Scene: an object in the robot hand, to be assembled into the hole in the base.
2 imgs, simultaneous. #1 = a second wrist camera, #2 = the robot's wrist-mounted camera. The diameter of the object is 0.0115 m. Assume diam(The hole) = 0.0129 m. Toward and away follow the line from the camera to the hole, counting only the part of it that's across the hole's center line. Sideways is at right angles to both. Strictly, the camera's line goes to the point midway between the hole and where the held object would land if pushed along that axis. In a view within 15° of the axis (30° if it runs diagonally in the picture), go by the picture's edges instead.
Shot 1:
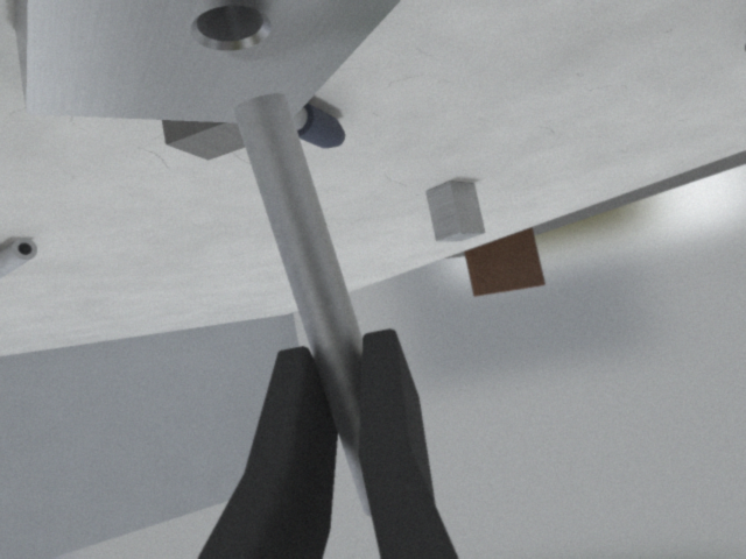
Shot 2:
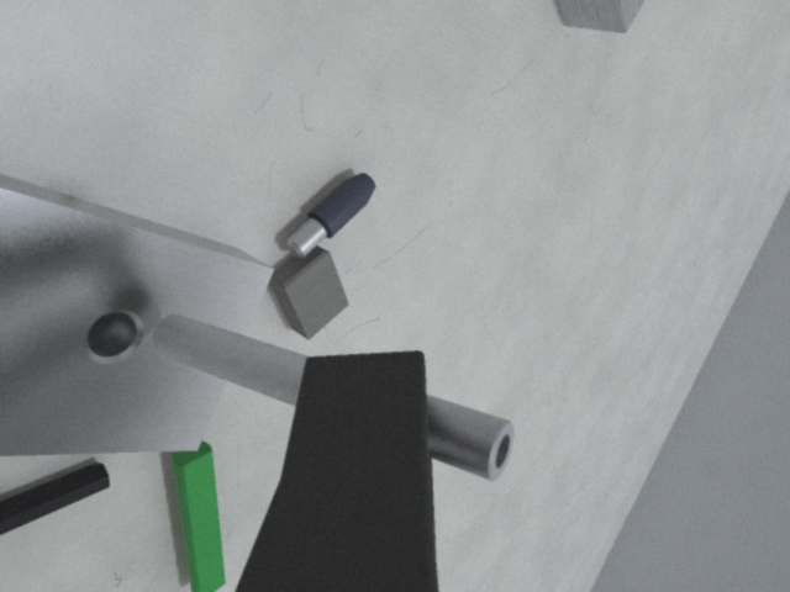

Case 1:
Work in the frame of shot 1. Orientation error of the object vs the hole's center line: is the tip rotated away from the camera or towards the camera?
Towards

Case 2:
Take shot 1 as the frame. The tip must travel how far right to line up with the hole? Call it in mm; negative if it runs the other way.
-3.0

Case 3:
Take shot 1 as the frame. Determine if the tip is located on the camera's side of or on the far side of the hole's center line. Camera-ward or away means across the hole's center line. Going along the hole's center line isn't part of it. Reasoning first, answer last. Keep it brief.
Shot 1: tip at [259, 103], hole at [231, 29]
Shot 2: tip at [171, 335], hole at [115, 337]
Let g be the gap along the axis, d the offset away from shot 1's camera, and s the offset to the right in shot 1
s ≈ 3.0 mm
In shot 1 it looks 14.7 mm out along the axis: 0.85 g + 0.52 d - 0.01 s = 14.7
In shot 2 it looks -9.6 mm across the axis (down is positive): -0.81 d - 0.58 s = -9.6
Solving: g = 11.4 mm, d = 9.7 mm
Answer: Far side

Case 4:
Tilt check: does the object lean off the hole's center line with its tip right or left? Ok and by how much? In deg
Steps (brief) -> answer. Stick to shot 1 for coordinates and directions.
Tip at [259, 103]
50 mm back along its center line: [331, 327]
If it were straight, that would be at [302, 337]
The difference has a component of 32.5 px right
At about 4.79 px/mm, that's 32.5 / 4.79 = 6.8 mm
Its back end leans asin(6.8 / 50) = 8° that way, so its tip points left
Answer: 8° left

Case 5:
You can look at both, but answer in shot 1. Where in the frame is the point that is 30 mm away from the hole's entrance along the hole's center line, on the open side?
[257, 175]

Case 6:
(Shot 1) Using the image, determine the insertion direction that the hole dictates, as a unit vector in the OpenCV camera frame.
[-0.19, -0.97, 0.11]

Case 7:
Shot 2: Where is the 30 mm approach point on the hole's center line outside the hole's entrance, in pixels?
[173, 389]

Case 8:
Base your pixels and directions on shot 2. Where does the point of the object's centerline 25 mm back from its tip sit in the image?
[240, 359]

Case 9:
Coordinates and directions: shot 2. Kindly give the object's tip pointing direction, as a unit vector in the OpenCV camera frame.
[-0.84, -0.20, 0.50]

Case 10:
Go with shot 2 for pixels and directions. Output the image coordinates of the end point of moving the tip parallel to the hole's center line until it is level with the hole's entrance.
[150, 318]

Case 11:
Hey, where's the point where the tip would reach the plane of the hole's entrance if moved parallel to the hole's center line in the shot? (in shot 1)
[250, 53]
